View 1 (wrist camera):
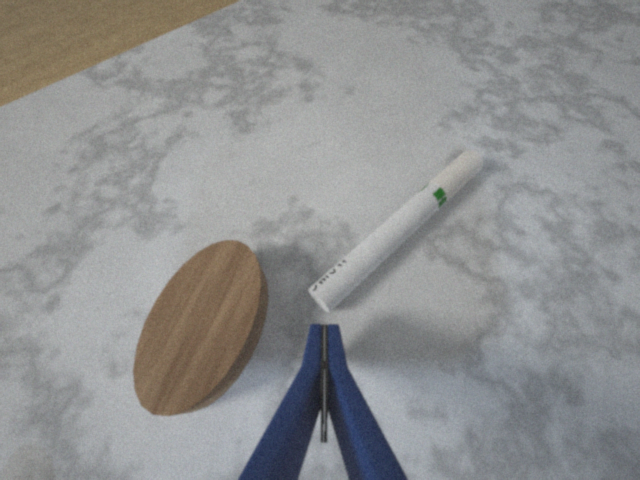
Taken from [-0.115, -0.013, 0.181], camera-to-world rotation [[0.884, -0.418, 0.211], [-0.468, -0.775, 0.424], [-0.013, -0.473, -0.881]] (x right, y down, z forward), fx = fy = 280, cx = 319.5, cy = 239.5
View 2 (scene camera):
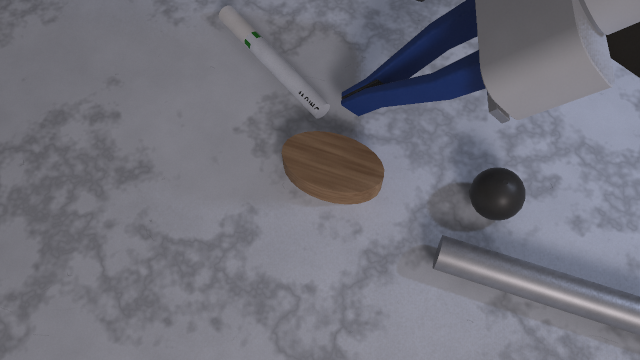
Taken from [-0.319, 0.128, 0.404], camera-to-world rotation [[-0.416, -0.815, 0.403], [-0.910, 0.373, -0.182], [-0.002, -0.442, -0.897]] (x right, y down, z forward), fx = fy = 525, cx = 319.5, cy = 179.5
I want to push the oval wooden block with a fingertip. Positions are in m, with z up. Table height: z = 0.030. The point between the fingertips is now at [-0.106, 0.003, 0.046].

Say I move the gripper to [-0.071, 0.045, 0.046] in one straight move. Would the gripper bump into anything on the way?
Yes.

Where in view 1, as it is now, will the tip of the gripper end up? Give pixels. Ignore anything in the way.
[344, 242]

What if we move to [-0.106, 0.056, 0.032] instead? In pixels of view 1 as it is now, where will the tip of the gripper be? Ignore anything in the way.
[281, 263]

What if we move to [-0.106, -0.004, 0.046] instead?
[332, 360]

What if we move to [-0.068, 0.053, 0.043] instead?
[341, 231]

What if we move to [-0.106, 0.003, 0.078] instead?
[324, 331]
